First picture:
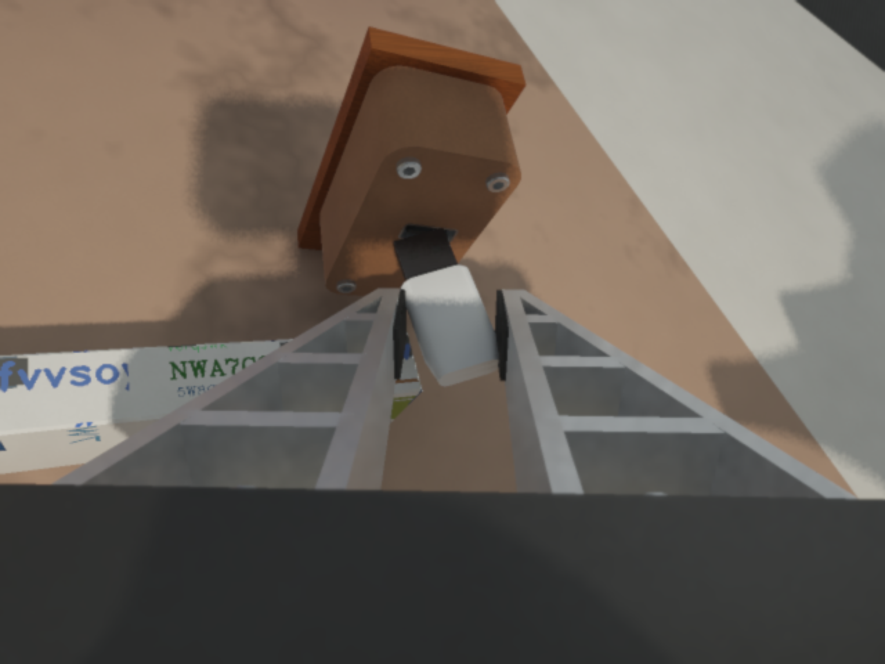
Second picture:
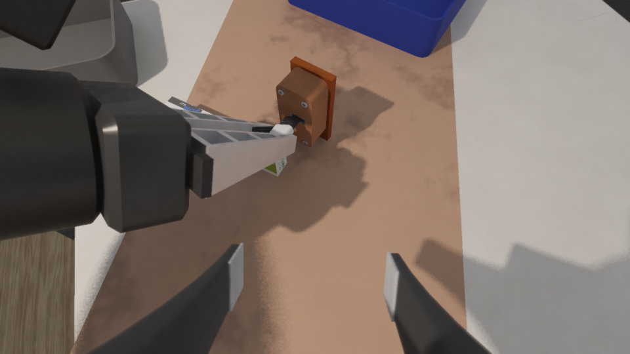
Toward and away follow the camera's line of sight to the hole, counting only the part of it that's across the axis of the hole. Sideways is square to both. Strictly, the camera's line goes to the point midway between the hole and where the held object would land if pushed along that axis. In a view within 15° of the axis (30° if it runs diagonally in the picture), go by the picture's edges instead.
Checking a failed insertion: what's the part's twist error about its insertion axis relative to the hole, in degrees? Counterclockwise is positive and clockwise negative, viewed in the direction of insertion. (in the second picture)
24.0°

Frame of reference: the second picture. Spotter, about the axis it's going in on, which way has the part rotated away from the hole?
Counterclockwise

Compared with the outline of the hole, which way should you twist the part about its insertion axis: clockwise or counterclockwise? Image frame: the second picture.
Twist it clockwise.

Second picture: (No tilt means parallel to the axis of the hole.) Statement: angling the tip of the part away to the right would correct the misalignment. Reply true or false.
true

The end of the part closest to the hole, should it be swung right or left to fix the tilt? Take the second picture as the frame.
It should be swung right.

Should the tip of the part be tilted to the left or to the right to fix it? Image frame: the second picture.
The tip should be tilted to the right.

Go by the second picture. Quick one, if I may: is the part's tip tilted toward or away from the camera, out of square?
Away

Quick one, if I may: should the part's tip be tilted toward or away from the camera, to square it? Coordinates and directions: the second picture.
Toward

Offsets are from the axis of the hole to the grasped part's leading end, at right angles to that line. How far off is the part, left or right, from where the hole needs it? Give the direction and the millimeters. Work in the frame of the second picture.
3 mm left
